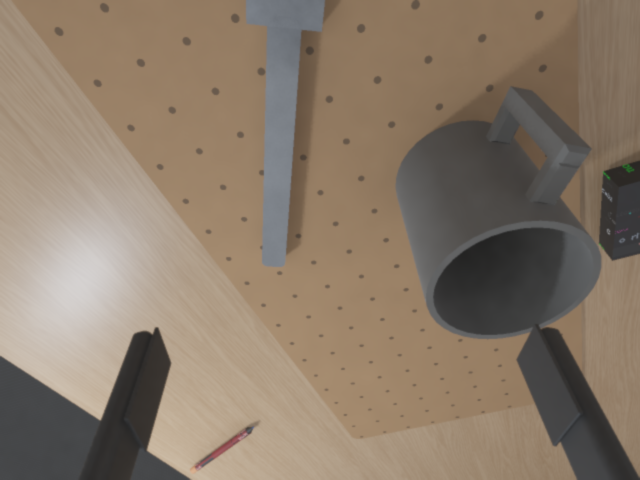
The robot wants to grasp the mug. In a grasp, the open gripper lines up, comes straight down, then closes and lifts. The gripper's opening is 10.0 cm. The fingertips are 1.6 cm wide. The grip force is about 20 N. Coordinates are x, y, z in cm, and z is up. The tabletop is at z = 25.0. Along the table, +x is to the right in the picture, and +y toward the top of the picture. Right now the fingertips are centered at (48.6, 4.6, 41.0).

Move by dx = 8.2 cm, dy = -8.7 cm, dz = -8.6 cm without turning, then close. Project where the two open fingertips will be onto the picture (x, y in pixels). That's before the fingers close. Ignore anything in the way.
(387, 308) and (562, 307)

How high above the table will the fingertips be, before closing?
7.4 cm

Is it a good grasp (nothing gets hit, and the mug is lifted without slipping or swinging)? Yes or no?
No
